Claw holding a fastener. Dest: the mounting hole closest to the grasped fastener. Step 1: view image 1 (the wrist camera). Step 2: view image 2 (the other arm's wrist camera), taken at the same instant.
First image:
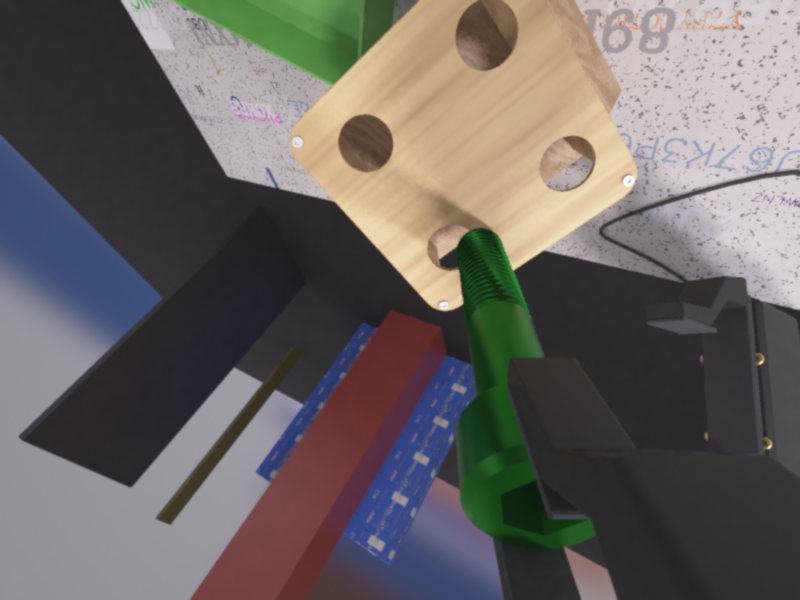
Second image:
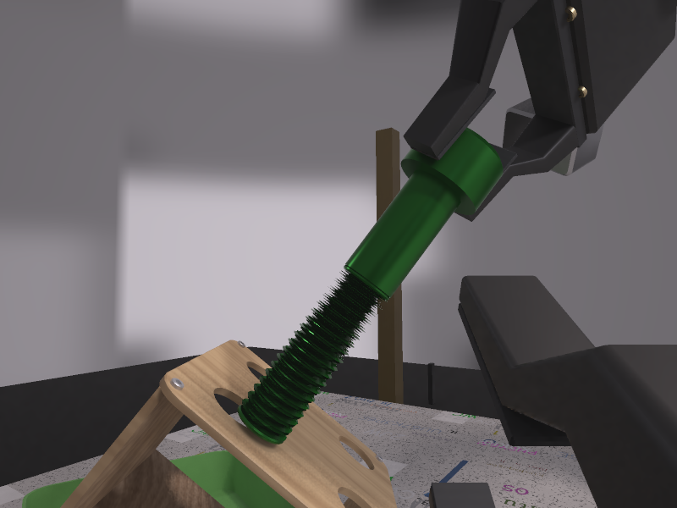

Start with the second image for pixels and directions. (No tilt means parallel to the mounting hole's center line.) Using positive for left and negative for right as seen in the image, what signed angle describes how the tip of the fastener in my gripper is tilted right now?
-2°
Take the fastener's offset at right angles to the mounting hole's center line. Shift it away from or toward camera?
Away
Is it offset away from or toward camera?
Toward
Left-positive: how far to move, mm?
9.5 mm
